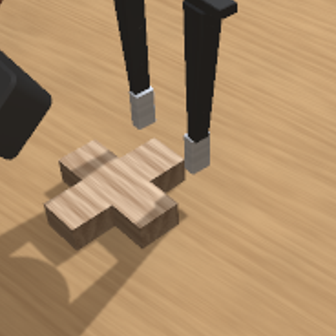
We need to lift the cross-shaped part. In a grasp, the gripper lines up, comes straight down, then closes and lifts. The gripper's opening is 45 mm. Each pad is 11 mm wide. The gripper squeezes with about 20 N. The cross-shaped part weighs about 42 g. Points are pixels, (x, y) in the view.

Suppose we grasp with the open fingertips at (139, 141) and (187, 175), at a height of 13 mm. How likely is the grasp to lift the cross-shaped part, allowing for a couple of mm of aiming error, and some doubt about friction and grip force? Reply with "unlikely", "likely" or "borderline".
likely
